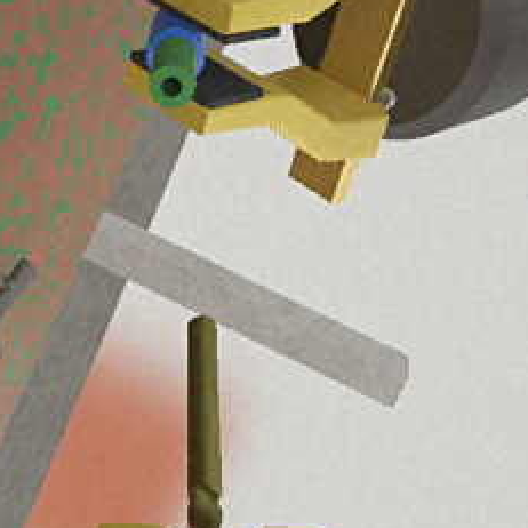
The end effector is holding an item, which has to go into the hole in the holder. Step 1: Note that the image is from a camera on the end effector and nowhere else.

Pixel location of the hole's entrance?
[171, 87]
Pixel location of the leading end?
[201, 324]
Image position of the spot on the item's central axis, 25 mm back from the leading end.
[205, 508]
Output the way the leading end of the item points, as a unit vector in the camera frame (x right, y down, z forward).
[0.01, -0.64, 0.76]
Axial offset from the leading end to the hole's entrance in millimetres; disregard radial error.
66.4 mm
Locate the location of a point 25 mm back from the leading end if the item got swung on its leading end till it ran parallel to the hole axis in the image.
[196, 490]
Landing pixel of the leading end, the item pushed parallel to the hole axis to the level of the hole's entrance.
[209, 91]
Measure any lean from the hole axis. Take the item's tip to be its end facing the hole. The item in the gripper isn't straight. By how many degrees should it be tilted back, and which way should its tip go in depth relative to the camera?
6°, tip away from the camera
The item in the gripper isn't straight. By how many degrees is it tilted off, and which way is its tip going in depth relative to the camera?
6°, tip toward the camera
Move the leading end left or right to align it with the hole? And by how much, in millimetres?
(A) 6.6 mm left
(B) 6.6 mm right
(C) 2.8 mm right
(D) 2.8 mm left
A
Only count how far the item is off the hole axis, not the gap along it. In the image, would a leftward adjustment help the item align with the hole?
Yes
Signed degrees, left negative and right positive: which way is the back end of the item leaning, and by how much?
+2°
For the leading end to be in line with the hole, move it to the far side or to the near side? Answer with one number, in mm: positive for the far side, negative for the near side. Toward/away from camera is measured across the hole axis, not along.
-0.3
